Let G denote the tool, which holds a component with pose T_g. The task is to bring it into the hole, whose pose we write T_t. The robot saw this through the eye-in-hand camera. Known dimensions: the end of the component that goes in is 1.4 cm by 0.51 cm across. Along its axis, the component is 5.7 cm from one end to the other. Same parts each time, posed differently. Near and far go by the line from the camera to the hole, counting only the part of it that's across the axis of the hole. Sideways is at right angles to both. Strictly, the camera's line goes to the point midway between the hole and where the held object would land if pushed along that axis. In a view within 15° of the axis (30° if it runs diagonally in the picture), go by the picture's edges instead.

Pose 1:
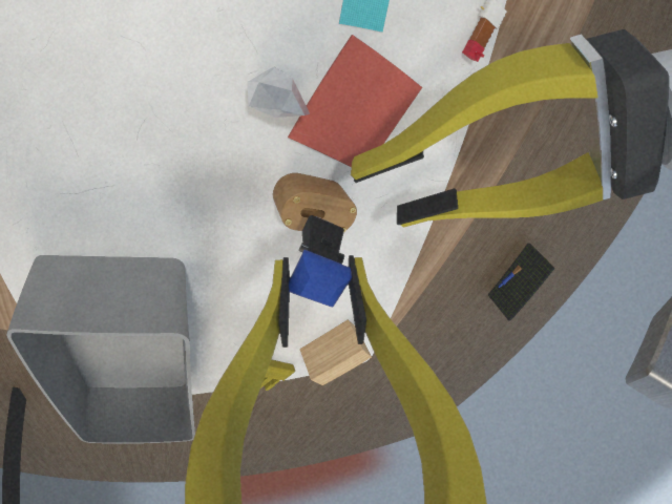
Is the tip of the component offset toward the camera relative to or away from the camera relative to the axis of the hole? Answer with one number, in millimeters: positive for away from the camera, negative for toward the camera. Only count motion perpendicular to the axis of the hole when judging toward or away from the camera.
2.4
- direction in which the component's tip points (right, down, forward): [0.02, -0.55, 0.83]

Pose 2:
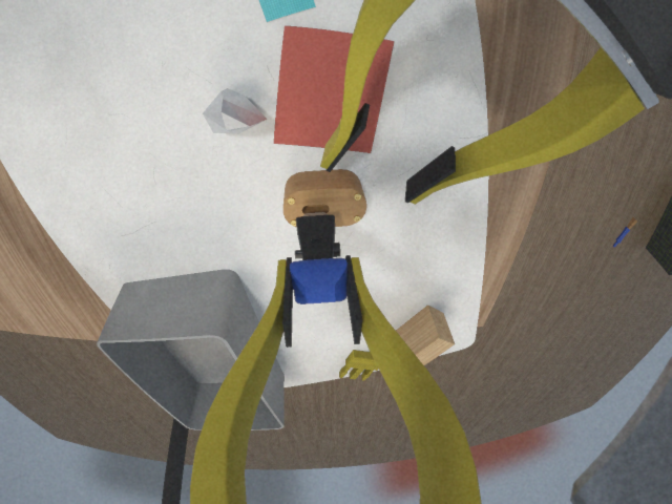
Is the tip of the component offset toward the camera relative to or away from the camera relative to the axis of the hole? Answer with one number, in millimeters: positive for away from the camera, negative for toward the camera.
0.1
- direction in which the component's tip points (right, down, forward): [-0.07, -0.64, 0.77]

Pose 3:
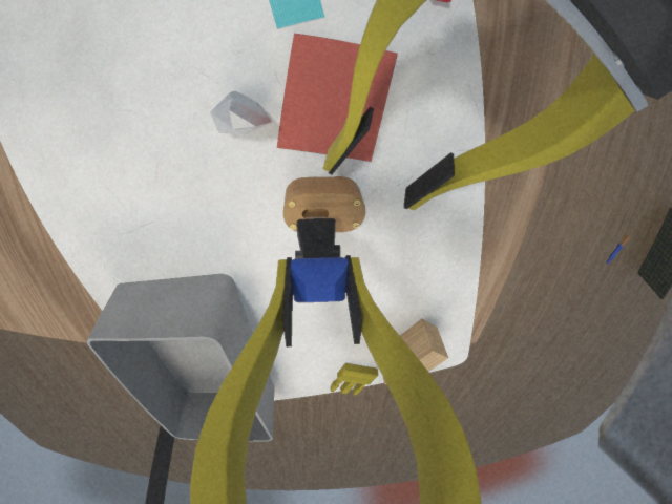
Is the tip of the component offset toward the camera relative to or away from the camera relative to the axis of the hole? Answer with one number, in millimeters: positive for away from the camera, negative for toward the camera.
0.0
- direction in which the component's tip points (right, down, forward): [-0.07, -0.58, 0.81]

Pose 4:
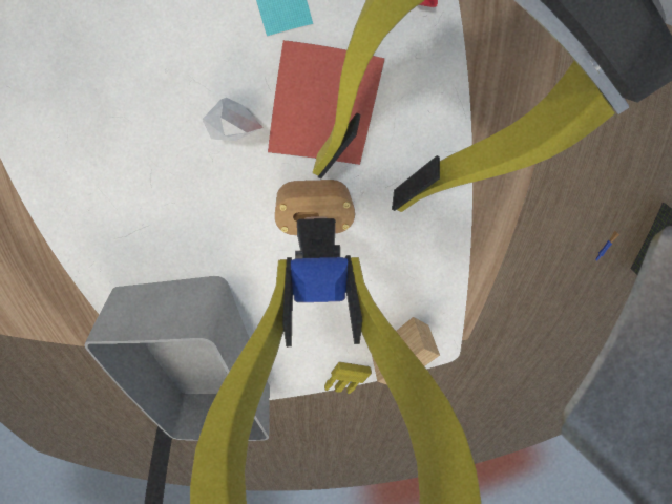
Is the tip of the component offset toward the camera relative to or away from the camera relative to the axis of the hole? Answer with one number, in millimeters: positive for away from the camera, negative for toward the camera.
-3.3
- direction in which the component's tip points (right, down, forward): [-0.07, -0.58, 0.81]

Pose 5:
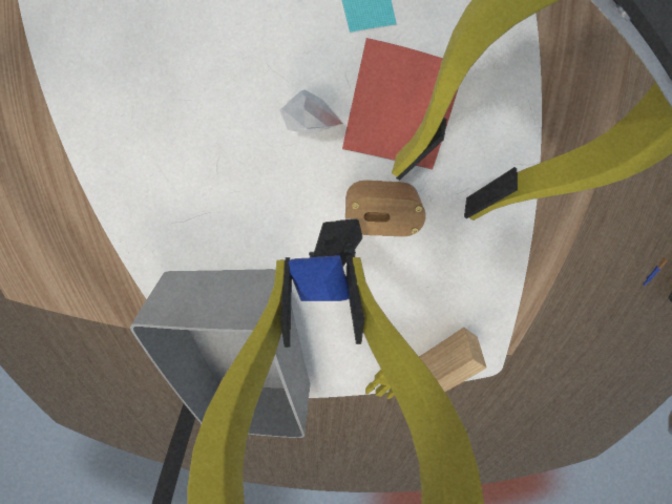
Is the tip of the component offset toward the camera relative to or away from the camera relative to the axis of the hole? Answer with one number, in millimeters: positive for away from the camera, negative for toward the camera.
-3.4
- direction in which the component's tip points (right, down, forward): [0.27, -0.55, 0.79]

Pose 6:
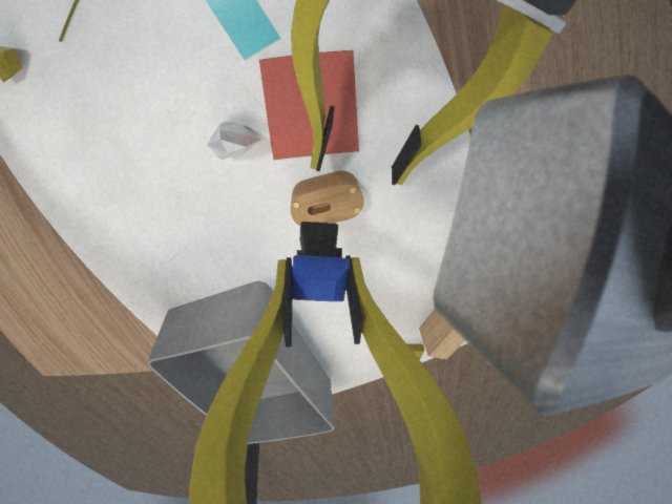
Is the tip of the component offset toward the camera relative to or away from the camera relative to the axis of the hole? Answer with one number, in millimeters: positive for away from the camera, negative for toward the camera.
-4.4
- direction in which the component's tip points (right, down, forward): [-0.04, -0.52, 0.85]

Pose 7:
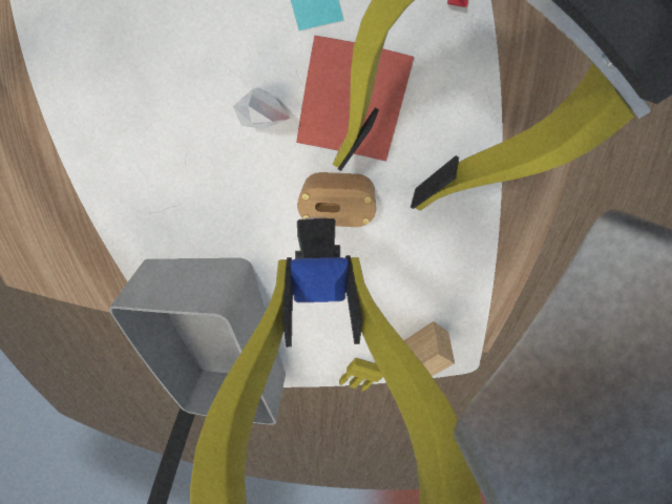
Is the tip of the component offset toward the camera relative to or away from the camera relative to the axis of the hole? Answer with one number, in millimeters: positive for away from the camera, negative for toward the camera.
-0.4
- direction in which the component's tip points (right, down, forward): [-0.07, -0.58, 0.81]

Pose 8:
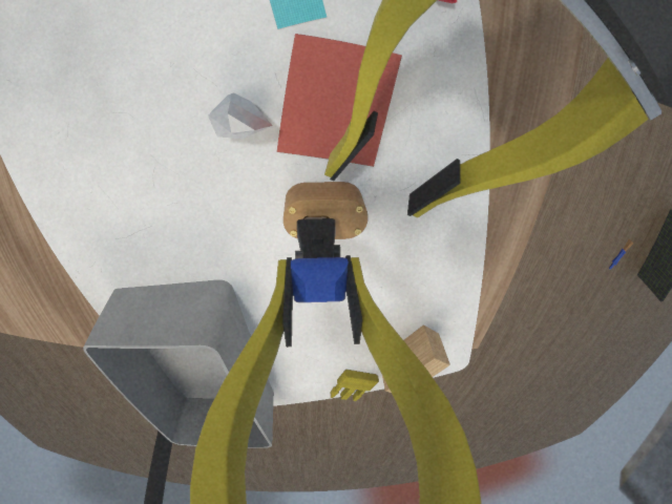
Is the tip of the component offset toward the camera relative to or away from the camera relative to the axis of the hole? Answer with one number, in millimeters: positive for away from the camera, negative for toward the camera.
-0.3
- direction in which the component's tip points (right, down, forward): [-0.07, -0.58, 0.81]
